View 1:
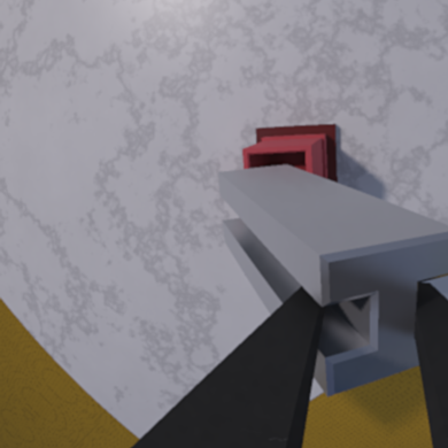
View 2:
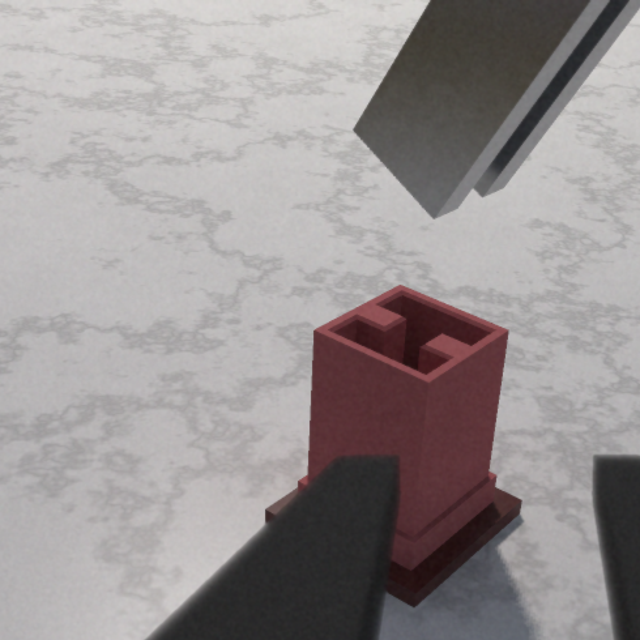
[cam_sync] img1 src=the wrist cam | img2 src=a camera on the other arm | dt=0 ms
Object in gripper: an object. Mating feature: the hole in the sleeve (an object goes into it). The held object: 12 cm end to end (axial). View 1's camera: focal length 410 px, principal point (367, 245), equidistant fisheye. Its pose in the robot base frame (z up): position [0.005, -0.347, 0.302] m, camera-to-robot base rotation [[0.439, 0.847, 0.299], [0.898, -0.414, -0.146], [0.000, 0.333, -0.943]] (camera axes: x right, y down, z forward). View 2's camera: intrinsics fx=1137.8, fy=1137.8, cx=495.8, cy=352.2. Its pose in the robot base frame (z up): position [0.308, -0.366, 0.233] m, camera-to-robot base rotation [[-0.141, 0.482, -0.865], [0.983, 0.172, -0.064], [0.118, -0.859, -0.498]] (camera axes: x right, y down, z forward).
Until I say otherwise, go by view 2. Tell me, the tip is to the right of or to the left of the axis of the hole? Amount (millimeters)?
left, 0.1 mm
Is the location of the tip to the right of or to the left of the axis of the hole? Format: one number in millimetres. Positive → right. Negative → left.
-0.1
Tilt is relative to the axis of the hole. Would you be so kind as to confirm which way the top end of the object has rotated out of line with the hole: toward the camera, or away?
Toward
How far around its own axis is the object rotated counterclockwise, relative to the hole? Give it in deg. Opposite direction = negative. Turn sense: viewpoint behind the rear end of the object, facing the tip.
-1
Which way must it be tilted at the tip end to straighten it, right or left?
right
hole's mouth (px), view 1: (278, 181)
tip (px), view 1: (254, 202)
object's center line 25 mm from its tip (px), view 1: (269, 214)
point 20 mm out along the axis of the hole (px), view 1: (270, 188)
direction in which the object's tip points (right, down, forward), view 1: [-0.48, -0.29, 0.83]
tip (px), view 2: (428, 163)
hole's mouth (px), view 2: (413, 329)
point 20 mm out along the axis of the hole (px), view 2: (419, 268)
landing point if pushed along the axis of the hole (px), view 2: (413, 330)
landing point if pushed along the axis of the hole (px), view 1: (278, 181)
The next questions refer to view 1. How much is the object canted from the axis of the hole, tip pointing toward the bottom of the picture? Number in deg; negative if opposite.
0
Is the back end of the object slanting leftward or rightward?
It slants rightward.
